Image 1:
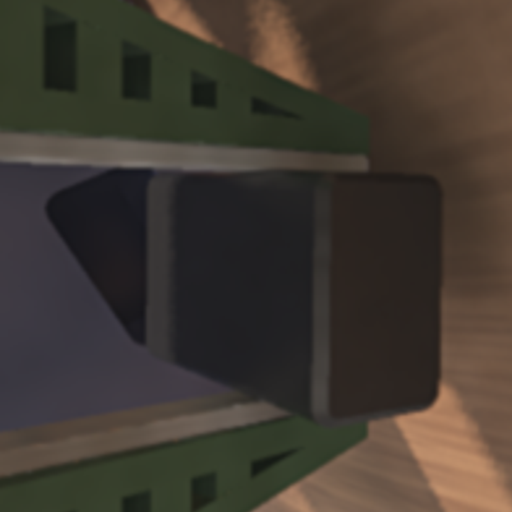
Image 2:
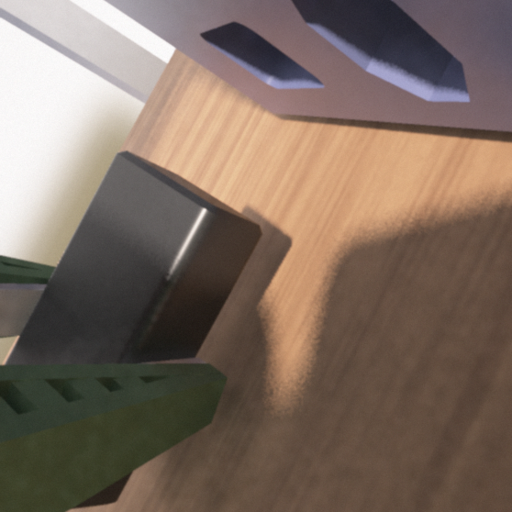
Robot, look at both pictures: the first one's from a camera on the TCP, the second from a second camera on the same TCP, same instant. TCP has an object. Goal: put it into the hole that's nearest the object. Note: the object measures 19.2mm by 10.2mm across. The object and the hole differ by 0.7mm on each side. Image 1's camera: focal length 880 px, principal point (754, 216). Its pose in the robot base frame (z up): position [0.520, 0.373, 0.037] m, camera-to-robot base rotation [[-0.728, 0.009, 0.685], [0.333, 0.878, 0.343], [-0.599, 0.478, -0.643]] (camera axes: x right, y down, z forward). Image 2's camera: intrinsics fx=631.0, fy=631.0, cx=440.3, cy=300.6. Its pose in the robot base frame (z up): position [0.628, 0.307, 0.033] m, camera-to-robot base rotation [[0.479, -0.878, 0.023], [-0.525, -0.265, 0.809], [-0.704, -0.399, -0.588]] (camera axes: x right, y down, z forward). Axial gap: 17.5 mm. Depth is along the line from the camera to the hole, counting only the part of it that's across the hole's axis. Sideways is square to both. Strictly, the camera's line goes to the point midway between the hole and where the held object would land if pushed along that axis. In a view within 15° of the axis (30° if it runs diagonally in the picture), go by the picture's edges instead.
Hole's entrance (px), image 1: (143, 254)
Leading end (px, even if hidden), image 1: (201, 264)
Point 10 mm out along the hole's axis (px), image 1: (166, 256)
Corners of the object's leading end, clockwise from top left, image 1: (154, 179), (246, 182), (244, 342), (153, 351)
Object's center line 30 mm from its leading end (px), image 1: (328, 286)
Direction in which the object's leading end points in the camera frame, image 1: [-0.76, -0.03, 0.65]
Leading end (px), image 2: (193, 187)
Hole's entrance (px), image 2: (258, 59)
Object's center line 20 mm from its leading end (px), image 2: (117, 328)
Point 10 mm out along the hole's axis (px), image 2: (218, 131)
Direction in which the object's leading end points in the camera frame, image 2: [0.49, -0.87, -0.04]
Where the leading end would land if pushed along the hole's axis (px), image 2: (262, 64)
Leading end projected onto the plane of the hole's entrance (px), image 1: (157, 260)
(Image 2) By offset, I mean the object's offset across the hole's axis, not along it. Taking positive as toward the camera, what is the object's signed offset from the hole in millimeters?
-1 mm
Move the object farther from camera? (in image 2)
No
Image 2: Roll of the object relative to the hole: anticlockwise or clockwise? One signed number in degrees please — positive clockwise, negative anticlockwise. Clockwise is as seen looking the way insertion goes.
29
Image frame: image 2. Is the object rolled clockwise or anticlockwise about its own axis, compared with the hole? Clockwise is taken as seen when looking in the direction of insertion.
Clockwise
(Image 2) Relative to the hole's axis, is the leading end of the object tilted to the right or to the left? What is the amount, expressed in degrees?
Left, 1°
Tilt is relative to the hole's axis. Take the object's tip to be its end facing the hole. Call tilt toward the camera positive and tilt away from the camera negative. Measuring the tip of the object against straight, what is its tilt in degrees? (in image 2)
+4°
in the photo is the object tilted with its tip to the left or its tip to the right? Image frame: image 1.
left
